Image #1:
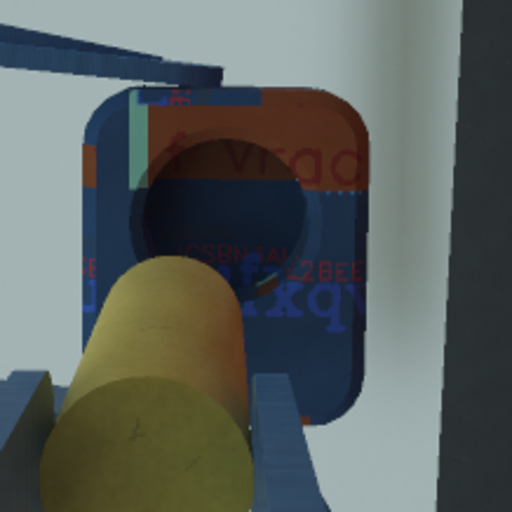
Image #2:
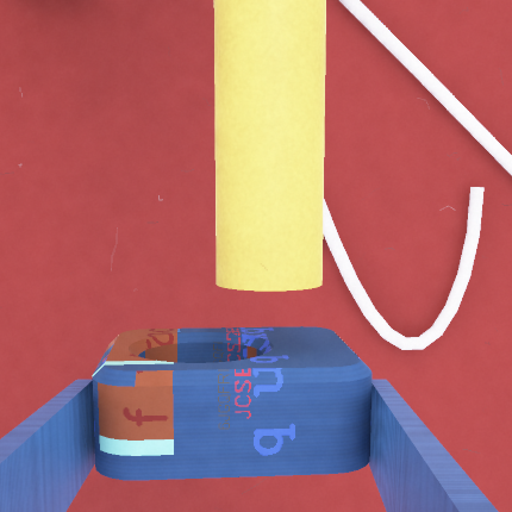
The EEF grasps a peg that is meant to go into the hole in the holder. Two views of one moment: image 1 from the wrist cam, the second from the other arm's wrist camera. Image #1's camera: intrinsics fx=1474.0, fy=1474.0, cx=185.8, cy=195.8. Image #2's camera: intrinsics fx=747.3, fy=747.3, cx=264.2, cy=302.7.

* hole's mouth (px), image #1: (225, 223)
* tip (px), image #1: (171, 325)
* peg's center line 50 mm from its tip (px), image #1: (152, 443)
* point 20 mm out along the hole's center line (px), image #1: (226, 247)
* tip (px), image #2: (269, 283)
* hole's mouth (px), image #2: (201, 346)
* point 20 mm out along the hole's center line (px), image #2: (200, 226)
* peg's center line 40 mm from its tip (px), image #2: (270, 20)
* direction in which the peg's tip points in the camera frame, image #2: [0.00, 0.99, 0.16]
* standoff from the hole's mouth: 11.3 mm
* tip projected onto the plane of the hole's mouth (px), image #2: (268, 353)
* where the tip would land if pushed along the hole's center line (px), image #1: (174, 307)

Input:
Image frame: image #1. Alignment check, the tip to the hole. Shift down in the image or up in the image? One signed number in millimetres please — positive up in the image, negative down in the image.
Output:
10.7

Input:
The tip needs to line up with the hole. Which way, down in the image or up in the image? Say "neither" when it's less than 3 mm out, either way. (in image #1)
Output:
up
